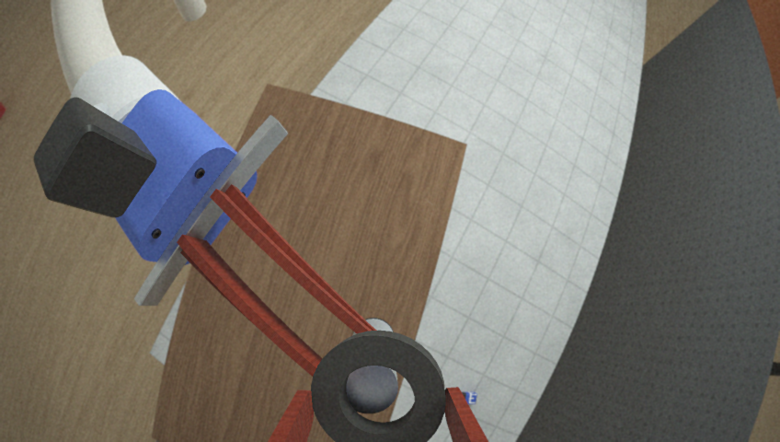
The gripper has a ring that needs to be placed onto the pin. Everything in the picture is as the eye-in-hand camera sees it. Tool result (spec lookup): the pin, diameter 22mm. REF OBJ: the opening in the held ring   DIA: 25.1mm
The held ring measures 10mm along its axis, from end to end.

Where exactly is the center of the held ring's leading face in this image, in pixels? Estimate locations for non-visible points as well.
(380, 391)
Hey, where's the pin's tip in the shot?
(367, 387)
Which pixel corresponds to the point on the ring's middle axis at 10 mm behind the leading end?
(376, 401)
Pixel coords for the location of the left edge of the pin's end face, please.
(338, 385)
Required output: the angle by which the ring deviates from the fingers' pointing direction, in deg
11
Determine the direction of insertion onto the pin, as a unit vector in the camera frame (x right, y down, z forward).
[-0.02, 0.11, 0.99]
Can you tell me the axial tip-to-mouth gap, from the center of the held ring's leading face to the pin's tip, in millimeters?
4
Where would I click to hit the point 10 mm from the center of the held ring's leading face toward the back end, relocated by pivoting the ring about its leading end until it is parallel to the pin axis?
(380, 401)
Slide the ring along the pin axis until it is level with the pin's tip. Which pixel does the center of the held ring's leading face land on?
(380, 387)
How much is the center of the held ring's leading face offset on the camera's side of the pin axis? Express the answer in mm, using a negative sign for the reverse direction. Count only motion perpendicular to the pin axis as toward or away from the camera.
0
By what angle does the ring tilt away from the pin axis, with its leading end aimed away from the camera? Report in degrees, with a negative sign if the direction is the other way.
1
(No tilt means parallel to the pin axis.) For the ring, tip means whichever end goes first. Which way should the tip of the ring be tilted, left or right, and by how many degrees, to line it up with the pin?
Left, 8 degrees
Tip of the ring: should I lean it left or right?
Left.
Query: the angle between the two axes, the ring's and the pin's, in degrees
8
